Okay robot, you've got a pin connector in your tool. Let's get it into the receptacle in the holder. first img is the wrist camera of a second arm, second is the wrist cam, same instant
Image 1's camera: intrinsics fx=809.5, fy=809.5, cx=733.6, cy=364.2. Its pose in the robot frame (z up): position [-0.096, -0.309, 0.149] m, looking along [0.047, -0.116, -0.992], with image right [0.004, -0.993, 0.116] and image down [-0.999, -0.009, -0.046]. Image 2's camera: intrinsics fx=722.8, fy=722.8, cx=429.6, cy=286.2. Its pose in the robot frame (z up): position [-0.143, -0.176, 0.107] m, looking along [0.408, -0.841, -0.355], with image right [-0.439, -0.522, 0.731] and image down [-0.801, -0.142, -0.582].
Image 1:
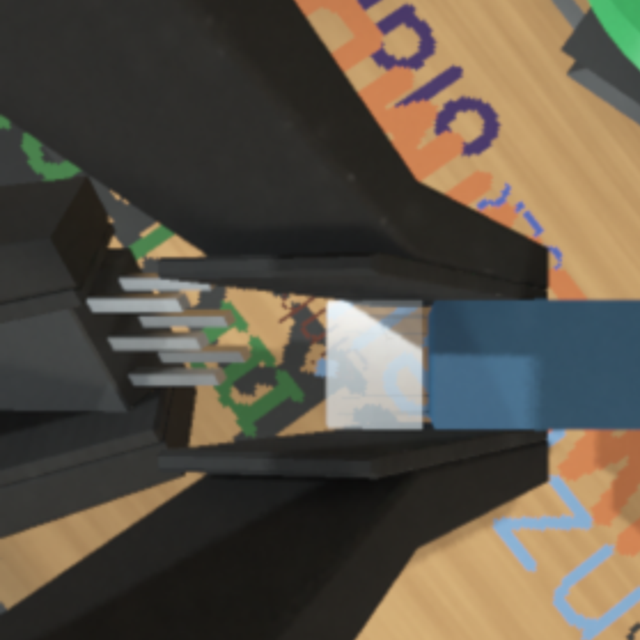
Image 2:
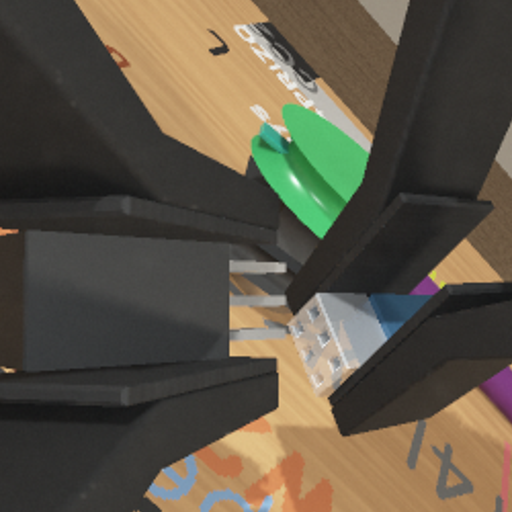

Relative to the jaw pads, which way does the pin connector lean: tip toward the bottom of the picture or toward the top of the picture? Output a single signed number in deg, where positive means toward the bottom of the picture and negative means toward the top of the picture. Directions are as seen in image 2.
0
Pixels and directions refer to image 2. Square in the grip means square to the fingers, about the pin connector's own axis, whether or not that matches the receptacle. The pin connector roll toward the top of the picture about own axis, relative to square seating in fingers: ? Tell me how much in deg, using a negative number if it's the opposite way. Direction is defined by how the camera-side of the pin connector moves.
0
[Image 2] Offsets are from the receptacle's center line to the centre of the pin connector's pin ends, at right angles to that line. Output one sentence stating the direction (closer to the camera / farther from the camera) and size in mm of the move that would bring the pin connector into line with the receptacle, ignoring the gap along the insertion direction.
Move it 4.1 mm farther from the camera.
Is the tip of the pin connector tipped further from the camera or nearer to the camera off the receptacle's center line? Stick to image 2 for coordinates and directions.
Nearer
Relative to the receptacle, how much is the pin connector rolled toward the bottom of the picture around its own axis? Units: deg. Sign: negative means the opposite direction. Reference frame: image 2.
33
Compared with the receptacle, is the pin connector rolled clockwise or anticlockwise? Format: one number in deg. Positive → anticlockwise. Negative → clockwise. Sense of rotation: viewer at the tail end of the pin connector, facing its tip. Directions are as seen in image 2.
-33
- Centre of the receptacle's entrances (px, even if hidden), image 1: [348, 364]
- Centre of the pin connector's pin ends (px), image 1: [216, 329]
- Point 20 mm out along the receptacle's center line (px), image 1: [199, 364]
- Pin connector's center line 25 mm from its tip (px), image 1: [27, 329]
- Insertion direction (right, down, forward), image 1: [1.00, 0.00, -0.08]
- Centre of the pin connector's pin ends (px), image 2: [272, 300]
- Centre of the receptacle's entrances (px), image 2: [315, 345]
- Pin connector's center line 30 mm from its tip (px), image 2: [76, 300]
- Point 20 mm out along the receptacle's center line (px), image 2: [213, 349]
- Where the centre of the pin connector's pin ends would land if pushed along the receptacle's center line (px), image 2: [330, 301]
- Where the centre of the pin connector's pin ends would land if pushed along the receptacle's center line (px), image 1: [313, 328]
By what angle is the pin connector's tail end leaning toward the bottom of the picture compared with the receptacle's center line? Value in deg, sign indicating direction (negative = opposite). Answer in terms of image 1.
0
